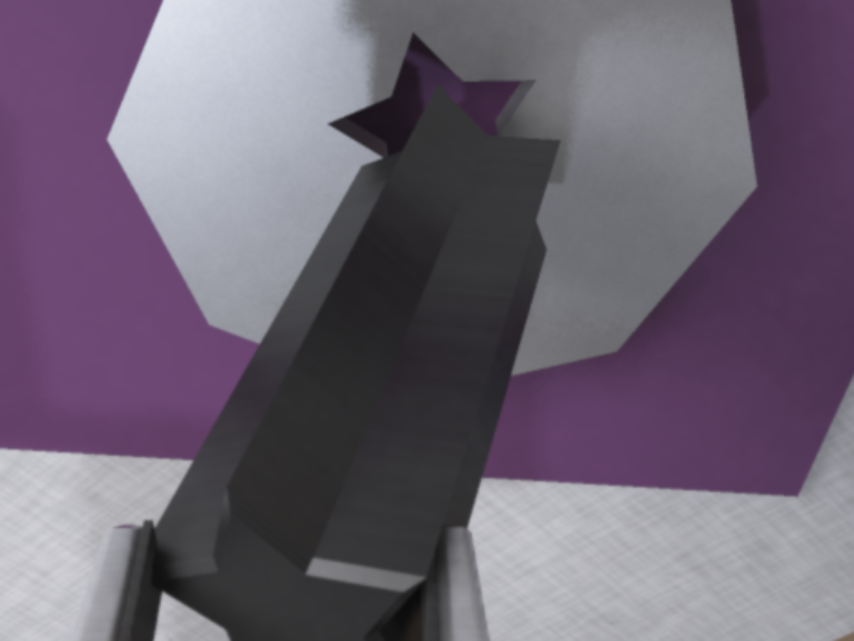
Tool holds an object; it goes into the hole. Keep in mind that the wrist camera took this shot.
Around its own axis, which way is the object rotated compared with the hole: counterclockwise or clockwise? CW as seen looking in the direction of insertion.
Counterclockwise

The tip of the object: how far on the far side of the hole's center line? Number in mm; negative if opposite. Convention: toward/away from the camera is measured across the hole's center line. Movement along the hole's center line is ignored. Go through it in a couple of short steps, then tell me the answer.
Tip at (467, 178), hole at (437, 132)
Gap along the axis ≈ 9.0 mm
Pushed straight in, it lands at (465, 150)
Its miss has a component of 20.9 px away from the camera
Scale that way ≈ 5.09 px/mm
Offset = 20.9 / 5.09 = 4.1 mm
So: 4.1

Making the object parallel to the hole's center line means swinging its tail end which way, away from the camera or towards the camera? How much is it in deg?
Away, 2 deg

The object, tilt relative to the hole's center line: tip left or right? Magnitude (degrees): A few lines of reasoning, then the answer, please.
Tip at (467, 178)
50 mm back along its center line: (385, 376)
If it were straight, that would be at (486, 386)
The difference has a component of 100.7 px left
At about 7.7 px/mm, that's 100.7 / 7.7 = 13.1 mm
Its tail end leans asin(13.1 / 50) = 15° that way, so its tip points right
So: Right, 15 deg

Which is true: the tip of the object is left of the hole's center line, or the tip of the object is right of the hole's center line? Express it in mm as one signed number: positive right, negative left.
4.5

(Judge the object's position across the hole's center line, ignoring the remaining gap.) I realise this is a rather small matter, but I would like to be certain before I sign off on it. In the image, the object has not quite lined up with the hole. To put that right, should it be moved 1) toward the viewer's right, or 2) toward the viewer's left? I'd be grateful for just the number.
2

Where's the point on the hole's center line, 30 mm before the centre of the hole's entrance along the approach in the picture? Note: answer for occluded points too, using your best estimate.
(442, 233)

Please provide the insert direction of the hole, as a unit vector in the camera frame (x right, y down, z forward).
[0.01, -0.61, 0.79]

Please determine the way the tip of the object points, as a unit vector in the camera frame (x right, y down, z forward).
[0.27, -0.59, 0.76]

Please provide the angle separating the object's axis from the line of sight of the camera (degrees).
34 deg
